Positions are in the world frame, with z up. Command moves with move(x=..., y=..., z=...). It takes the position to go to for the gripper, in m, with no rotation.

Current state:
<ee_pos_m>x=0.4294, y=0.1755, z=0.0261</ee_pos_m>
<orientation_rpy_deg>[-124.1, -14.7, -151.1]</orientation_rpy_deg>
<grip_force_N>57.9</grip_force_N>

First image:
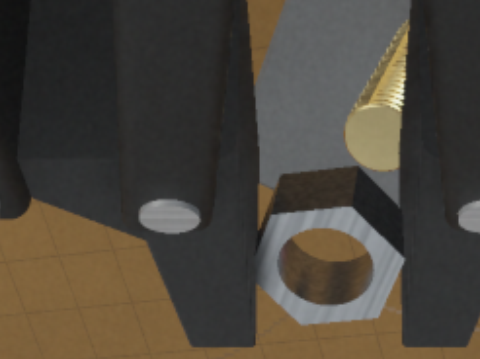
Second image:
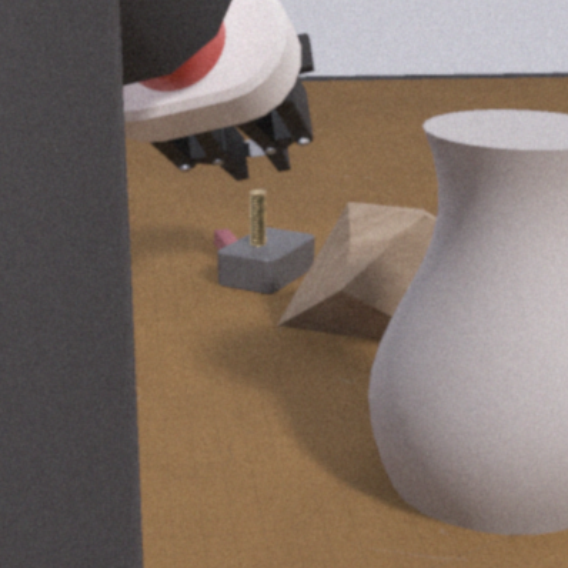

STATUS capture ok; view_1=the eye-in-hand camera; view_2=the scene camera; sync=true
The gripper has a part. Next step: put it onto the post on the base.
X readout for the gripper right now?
0.4294
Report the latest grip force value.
57.9 N
